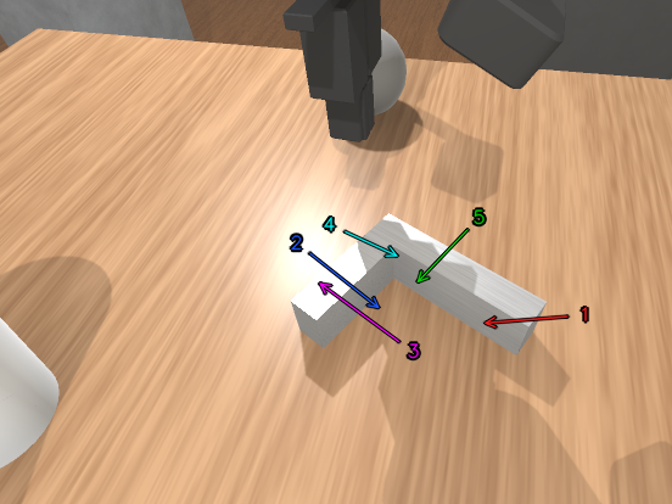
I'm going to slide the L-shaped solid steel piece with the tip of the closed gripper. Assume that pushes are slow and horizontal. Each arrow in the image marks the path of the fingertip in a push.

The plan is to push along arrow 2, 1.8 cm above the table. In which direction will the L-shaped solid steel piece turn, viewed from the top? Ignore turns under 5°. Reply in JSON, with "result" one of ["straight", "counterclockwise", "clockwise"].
{"result": "counterclockwise"}
